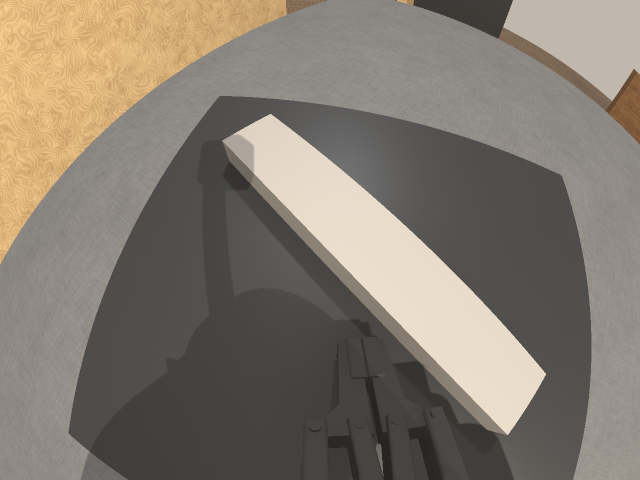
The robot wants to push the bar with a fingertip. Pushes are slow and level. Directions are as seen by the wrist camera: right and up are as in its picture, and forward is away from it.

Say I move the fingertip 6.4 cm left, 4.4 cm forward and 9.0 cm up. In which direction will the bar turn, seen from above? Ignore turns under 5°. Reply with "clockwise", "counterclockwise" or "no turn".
no turn
